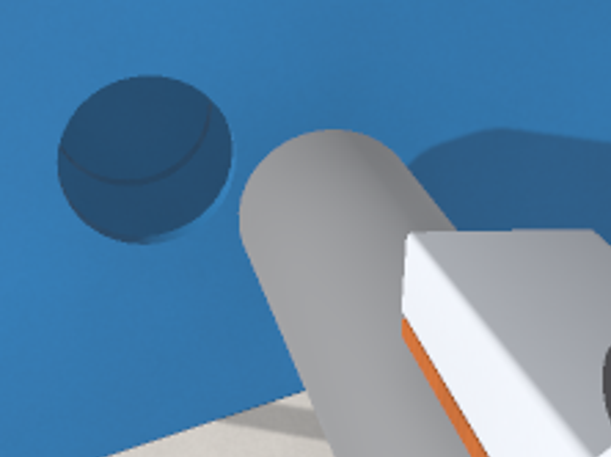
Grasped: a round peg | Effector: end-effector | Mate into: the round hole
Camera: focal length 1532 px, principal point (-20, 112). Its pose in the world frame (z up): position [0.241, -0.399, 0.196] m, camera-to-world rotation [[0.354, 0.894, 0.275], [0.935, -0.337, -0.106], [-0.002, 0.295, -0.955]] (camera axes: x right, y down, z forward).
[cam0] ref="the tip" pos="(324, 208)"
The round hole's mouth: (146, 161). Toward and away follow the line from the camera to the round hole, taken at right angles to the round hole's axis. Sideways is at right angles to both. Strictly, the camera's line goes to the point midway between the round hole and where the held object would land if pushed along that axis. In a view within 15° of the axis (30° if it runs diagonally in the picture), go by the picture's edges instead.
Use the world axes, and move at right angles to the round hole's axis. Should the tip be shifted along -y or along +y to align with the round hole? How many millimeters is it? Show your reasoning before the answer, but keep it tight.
Move right ≈ -17.7 mm, along [-0.09, 1.00, 0.00]
Move to the far side ≈ -11.7 mm, along [1.00, 0.09, 0.00]
y: -17.7 × 1.0 + -11.7 × 0.09 = -18.8 mm
Answer: -y, 18.8 mm
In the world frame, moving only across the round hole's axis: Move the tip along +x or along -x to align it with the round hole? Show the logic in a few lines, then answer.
Move right ≈ -17.7 mm, along [-0.09, 1.00, 0.00]
Move to the far side ≈ -11.7 mm, along [1.00, 0.09, 0.00]
x: -17.7 × -0.09 + -11.7 × 1.0 = -10.1 mm
Answer: -x
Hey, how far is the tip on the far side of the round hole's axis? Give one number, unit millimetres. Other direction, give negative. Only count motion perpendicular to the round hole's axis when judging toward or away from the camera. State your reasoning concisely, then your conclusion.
Tip at (324, 208), round hole at (146, 161)
Gap along the axis ≈ 9.3 mm
Pushed straight in, it lands at (309, 182)
Its miss has a component of 85.2 px to the far side
Scale that way ≈ 7.31 px/mm
Offset = 85.2 / 7.31 = 11.7 mm
Answer: 11.7
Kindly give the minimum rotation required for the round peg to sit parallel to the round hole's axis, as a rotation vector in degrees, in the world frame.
[0, 0, 0]
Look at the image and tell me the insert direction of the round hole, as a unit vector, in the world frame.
[0.00, 0.00, -1.00]
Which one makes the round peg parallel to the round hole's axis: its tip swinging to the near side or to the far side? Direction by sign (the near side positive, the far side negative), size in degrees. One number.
0
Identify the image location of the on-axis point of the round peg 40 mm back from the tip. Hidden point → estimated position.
(411, 353)
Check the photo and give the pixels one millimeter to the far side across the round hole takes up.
7.4
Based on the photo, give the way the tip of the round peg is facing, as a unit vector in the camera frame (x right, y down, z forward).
[0.00, -0.30, 0.96]
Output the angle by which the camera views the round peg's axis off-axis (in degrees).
24°
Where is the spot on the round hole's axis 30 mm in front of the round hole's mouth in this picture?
(174, 251)
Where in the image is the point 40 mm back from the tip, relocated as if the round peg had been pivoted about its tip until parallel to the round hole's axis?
(411, 353)
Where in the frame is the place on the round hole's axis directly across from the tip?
(154, 186)
